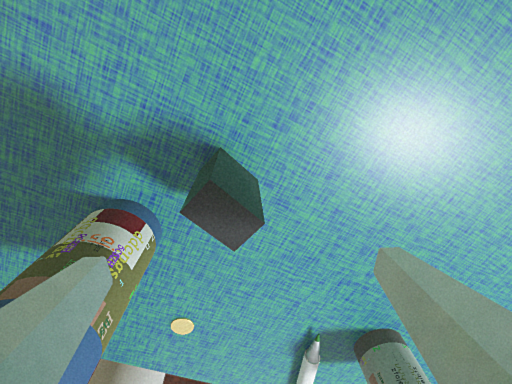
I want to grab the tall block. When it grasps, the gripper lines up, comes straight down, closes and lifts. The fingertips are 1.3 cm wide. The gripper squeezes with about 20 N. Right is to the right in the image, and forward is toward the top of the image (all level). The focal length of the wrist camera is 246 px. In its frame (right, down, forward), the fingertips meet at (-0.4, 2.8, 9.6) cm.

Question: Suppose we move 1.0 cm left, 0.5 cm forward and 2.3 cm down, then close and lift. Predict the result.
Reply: The fingers miss it, and close on air.

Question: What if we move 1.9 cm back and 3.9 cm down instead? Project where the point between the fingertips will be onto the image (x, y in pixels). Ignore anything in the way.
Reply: (245, 244)

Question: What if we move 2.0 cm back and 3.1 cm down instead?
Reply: (245, 254)

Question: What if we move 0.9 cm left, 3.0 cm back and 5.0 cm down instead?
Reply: (231, 248)

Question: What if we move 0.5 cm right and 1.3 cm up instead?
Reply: (260, 290)

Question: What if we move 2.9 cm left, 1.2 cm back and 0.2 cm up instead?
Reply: (172, 295)

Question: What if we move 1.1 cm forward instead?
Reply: (245, 240)

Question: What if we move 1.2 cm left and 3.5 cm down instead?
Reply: (222, 219)

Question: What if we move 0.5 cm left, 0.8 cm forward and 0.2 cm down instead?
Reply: (232, 245)
